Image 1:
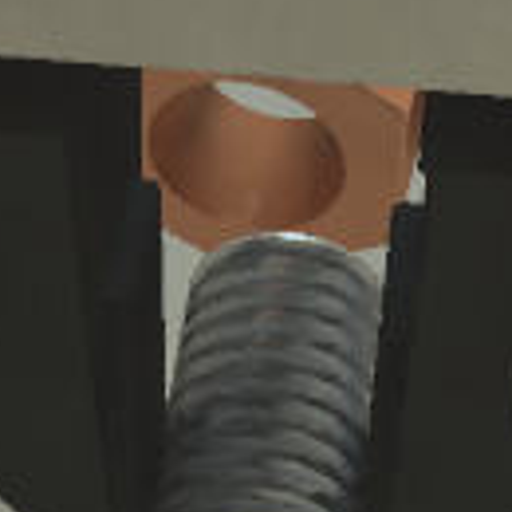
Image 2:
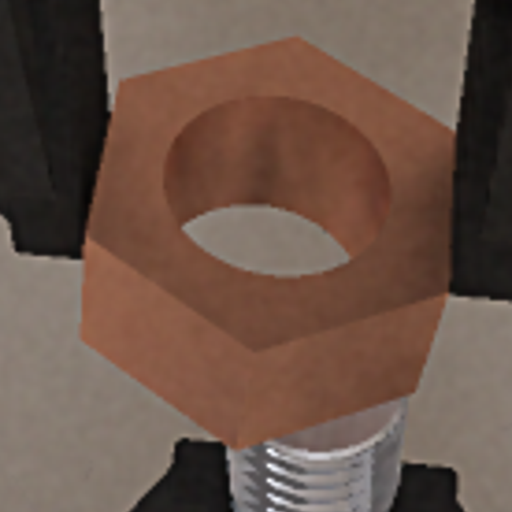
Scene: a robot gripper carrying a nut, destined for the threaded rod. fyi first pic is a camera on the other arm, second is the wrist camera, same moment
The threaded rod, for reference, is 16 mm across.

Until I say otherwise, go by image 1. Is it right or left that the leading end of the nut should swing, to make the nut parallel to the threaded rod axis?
right
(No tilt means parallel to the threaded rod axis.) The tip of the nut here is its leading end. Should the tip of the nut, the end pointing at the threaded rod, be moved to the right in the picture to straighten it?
Yes
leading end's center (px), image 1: (245, 158)
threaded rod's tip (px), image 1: (288, 295)
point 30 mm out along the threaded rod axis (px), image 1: (327, 31)
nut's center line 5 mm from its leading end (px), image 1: (259, 116)
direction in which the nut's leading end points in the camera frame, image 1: [-0.25, 0.80, -0.54]
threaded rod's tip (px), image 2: (317, 376)
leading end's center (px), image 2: (257, 289)
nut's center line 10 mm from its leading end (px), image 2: (271, 212)
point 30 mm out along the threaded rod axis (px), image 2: (330, 148)
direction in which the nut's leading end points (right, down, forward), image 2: [-0.07, 0.64, 0.77]
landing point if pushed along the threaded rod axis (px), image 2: (256, 379)
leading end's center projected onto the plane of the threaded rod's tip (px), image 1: (224, 282)
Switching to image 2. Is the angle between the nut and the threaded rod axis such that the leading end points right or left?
left
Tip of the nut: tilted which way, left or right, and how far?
5.9° to the left
